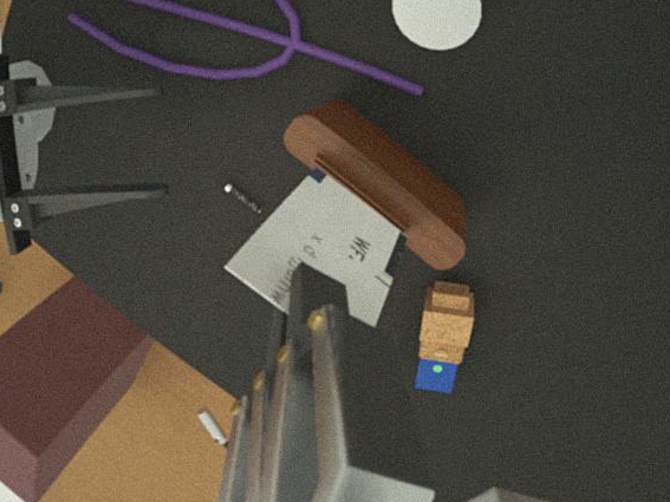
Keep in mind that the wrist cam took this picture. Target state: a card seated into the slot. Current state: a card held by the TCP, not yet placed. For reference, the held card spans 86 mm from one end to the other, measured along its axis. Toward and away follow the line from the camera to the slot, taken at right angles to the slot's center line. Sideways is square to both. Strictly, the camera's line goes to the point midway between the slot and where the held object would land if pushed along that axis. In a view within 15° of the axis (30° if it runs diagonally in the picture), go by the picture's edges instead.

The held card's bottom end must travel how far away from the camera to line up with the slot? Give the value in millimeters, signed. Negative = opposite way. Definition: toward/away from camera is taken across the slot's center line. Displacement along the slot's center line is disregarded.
-1.4
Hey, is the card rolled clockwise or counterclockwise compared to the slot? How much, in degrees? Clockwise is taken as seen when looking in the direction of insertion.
counterclockwise, 1°
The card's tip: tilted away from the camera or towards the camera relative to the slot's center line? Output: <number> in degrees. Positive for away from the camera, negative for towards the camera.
-7
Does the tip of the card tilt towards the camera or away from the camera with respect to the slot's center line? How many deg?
towards, 7°
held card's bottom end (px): (362, 202)
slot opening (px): (360, 195)
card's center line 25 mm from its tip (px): (347, 227)
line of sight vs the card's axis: 29°
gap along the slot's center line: 2.4 mm
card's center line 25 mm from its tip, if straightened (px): (351, 222)
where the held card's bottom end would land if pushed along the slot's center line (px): (363, 200)
